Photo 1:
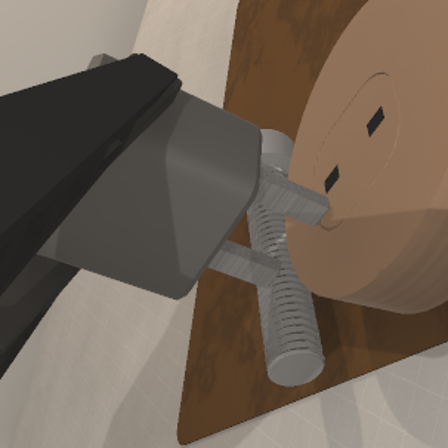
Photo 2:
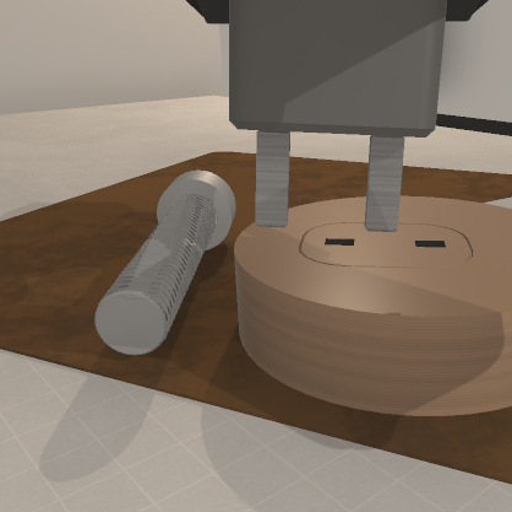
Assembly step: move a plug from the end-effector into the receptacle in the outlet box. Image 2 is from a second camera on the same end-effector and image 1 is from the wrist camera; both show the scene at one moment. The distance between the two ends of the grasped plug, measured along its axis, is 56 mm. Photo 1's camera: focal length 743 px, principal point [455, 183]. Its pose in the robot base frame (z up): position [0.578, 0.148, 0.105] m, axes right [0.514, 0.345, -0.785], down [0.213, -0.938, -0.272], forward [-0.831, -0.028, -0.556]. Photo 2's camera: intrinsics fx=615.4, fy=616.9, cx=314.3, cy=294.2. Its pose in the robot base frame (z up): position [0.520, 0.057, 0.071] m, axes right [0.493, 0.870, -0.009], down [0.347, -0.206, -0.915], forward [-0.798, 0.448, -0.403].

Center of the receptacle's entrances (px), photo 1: [352, 151]
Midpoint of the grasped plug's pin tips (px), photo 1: [298, 244]
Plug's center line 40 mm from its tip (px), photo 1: [128, 176]
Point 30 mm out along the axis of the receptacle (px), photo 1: [242, 113]
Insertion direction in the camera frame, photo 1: [0.79, 0.27, 0.56]
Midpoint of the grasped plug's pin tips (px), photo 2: [326, 228]
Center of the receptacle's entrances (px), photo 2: [384, 242]
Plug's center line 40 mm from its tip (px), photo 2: [336, 12]
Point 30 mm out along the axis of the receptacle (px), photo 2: [389, 115]
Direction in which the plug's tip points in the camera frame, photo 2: [-0.04, 0.96, 0.27]
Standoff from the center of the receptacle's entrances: 11.3 mm
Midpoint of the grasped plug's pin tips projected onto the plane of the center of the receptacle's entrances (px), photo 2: [326, 280]
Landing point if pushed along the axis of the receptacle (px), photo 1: [340, 255]
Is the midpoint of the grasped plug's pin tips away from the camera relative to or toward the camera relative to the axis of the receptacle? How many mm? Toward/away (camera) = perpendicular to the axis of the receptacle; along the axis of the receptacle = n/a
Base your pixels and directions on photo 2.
Toward, 24.4 mm
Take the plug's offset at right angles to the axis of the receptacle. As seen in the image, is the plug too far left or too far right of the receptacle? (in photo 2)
Too far left
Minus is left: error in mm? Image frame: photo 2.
-13.0 mm
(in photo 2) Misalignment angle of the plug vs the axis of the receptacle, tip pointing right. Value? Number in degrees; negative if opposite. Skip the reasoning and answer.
-2
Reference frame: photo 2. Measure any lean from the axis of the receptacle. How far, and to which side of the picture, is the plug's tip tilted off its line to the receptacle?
2° to the left
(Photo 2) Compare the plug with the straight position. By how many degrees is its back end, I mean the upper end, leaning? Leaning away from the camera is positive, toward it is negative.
+8°
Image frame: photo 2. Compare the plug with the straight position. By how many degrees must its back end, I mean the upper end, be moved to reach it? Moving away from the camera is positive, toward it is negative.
-8°
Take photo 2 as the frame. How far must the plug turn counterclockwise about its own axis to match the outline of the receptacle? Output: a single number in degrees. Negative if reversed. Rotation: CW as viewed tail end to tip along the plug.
-5
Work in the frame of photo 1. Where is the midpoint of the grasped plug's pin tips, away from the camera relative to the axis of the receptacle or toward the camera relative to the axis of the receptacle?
Toward
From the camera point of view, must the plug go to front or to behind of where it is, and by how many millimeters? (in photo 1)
To behind, 10.4 mm
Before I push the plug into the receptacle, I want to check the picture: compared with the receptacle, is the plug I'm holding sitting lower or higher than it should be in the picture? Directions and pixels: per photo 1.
lower
